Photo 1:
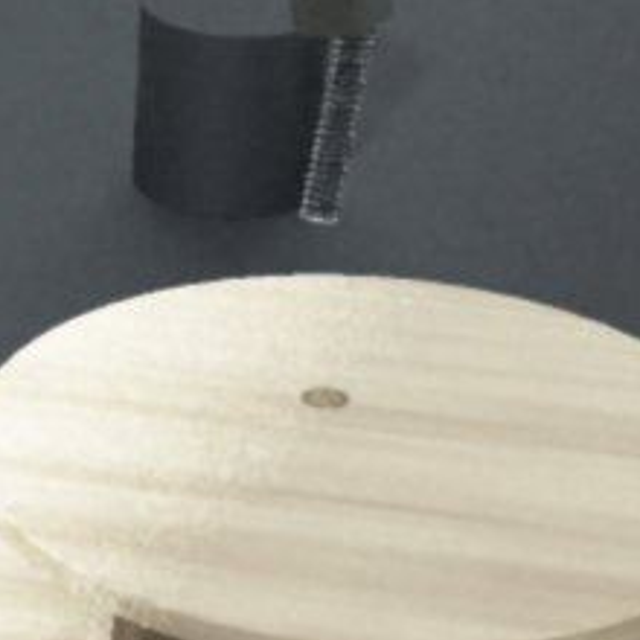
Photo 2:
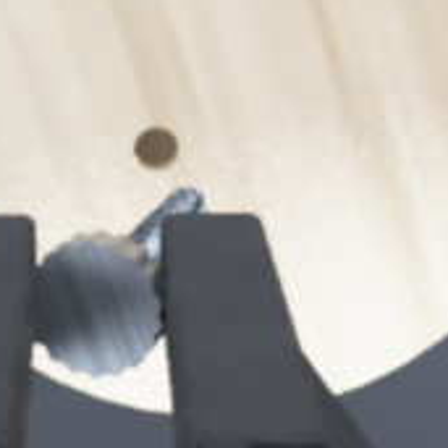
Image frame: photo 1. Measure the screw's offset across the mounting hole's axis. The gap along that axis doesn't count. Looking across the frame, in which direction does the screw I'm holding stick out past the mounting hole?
To the left.
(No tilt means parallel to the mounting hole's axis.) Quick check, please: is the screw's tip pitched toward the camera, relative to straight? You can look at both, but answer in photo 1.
Yes
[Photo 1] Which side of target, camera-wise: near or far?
Near.
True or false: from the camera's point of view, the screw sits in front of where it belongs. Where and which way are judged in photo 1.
True
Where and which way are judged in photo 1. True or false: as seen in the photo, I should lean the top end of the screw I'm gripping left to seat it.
True
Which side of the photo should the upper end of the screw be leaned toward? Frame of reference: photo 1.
The left.
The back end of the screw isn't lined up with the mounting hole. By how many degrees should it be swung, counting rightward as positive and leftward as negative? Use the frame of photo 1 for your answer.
-8°
